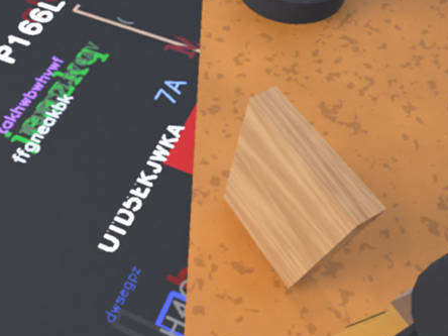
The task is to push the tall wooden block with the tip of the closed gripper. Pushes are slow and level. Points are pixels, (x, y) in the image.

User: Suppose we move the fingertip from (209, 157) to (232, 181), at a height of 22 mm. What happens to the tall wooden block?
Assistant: It slides along with almost no turn.
